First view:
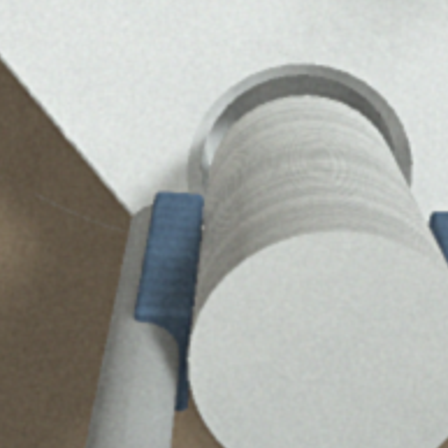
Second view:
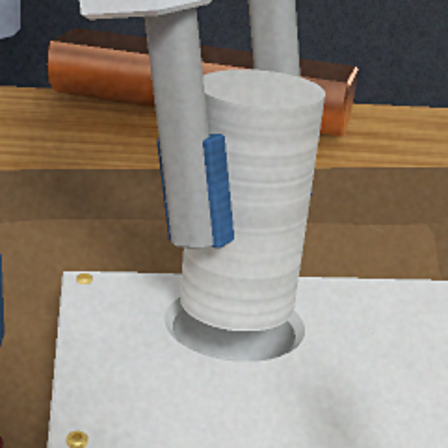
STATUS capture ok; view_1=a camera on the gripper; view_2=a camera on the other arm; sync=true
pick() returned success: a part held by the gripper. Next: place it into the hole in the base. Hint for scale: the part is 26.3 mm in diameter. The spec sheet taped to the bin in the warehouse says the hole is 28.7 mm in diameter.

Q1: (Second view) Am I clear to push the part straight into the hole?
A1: Yes. It's lined up and straight, so guide it straight in.
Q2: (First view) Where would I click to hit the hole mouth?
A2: [299, 174]
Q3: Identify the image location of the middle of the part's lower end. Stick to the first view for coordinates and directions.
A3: [301, 187]
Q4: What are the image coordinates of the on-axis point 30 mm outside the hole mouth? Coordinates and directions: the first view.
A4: [314, 254]
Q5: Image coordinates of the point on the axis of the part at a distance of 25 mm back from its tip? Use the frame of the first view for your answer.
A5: [314, 257]
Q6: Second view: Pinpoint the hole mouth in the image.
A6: [234, 322]
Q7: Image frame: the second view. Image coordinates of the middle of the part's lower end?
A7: [236, 301]
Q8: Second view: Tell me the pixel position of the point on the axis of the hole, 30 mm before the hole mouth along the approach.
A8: [247, 204]
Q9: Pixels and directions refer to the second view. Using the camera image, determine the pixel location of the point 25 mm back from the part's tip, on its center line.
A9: [248, 201]
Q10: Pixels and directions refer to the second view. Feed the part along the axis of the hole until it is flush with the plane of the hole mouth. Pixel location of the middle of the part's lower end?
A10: [234, 322]
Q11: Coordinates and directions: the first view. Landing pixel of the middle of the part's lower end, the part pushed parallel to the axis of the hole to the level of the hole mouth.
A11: [299, 174]
